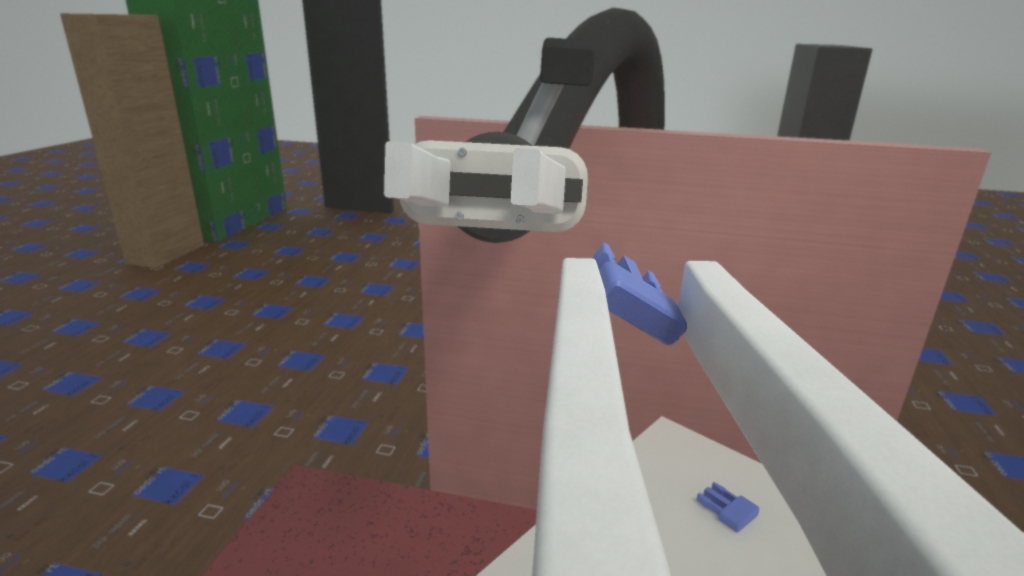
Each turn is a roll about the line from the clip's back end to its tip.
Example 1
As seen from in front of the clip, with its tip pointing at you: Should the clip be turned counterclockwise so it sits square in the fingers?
no

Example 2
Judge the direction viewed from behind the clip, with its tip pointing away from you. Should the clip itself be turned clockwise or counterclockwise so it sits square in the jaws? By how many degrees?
counterclockwise, 31.5 deg

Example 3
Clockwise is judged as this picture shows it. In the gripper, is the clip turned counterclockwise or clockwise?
clockwise

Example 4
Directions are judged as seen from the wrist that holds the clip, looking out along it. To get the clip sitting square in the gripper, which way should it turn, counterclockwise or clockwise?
counterclockwise
